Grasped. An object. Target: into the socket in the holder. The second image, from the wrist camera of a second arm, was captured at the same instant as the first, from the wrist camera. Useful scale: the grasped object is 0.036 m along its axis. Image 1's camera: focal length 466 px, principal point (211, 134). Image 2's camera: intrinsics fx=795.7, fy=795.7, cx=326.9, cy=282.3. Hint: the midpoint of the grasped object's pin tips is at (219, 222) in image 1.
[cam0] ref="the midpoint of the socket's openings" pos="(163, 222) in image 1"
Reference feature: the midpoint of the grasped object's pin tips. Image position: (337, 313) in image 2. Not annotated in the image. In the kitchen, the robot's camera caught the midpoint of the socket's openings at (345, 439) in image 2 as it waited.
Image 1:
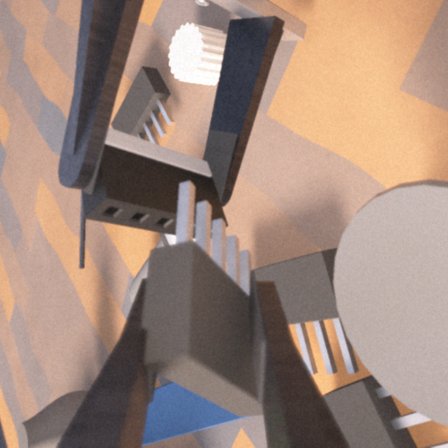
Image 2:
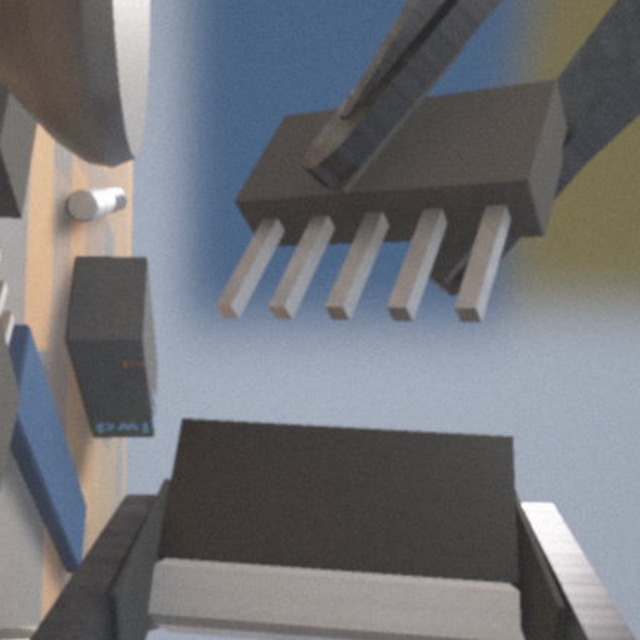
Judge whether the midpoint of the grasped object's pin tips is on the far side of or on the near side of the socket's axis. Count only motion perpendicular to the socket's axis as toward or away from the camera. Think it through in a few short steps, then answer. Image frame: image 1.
Image 1: leading end at (219, 222), socket at (163, 222)
Image 2: leading end at (337, 313), socket at (345, 439)
Let g be the gap along the axis, d the offset away from image 1's camera, and s the offset to the right in image 1
s ≈ 13.2 mm
In image 1 it looks 3.1 mm out along the axis: 0.88 g + 0.47 d - 0.03 s = 3.1
In image 2 it looks 14.3 mm out along the axis: 0.94 g - 0.23 d + 0.23 s = 14.3
Solving: g = 9.5 mm, d = -10.3 mm
Final answer: Near side
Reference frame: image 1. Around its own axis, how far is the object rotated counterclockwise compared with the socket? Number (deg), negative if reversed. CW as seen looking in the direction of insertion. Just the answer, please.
-21
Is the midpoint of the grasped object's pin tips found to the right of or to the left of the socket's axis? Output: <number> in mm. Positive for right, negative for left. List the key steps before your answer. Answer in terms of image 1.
Leading end at (219, 222), socket at (163, 222)
Gap along the axis ≈ 9.4 mm
Pushed straight in, it lands at (208, 188)
Its miss has a component of 52.4 px right
Scale that way ≈ 3.98 px/mm
Offset = 52.4 / 3.98 = 13.2 mm
Final answer: 13.2
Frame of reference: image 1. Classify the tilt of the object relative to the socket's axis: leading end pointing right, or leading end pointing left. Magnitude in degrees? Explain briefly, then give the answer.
Leading end at (219, 222)
30 mm back along its center line: (218, 359)
If it were straight, that would be at (261, 355)
The difference has a component of 42.6 px left
At about 5.21 px/mm, that's 42.6 / 5.21 = 8.2 mm
Its back end leans asin(8.2 / 30) = 16° that way, so its leading end points right
Final answer: 16 degrees right
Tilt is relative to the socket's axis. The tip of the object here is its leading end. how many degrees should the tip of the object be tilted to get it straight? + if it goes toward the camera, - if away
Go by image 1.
+5°
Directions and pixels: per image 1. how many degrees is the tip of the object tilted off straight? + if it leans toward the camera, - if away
-5°
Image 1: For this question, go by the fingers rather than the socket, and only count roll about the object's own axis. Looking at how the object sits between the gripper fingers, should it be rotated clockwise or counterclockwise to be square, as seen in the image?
Clockwise
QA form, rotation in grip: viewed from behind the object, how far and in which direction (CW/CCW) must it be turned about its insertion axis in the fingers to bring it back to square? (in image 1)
26° CW
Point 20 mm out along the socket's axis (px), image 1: (180, 296)
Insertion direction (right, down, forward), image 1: [-0.27, -0.76, 0.60]
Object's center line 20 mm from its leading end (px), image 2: (386, 197)
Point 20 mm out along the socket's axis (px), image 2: (355, 304)
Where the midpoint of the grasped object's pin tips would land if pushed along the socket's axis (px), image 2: (331, 387)
